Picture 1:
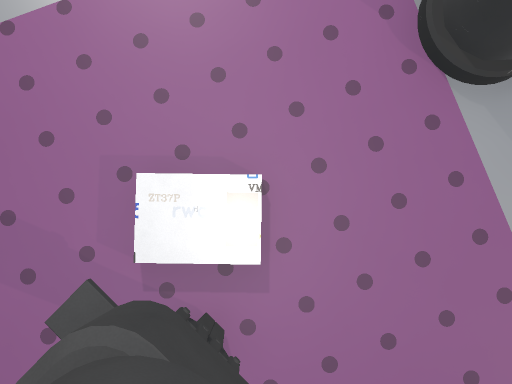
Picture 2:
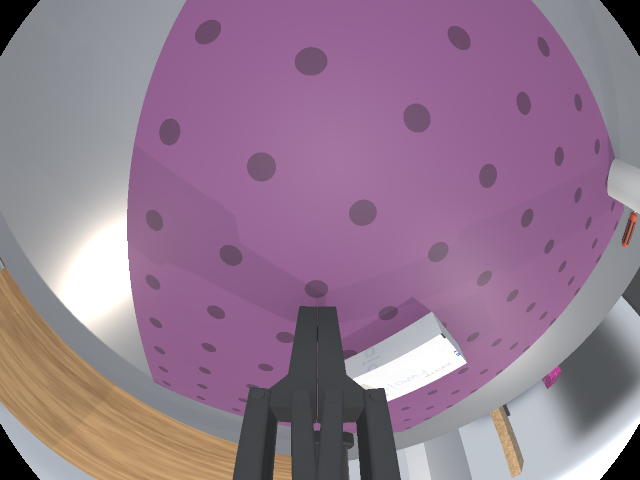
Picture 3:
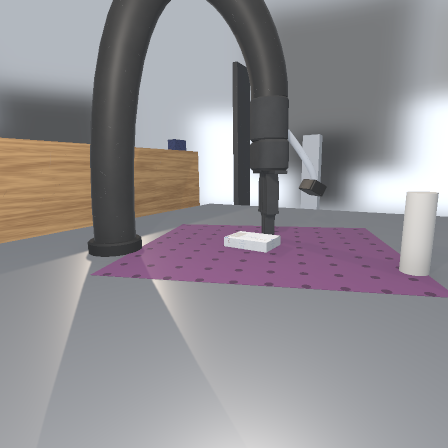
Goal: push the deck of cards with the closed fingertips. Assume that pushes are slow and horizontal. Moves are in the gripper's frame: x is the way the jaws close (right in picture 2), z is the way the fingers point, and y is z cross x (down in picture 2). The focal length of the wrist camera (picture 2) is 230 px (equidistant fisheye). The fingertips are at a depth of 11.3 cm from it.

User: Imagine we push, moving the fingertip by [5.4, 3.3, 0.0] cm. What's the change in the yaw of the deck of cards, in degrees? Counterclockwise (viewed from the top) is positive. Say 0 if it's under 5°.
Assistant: -21

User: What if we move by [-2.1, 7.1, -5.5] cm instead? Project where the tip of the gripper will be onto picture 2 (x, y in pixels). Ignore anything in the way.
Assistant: [282, 449]
